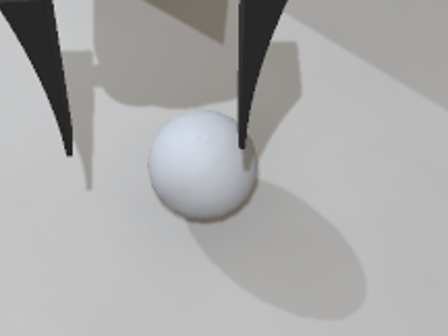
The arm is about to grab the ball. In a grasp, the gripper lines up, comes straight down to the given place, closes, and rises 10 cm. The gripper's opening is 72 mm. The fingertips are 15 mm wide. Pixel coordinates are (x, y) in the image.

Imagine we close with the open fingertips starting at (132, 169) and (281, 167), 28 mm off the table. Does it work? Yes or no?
Yes
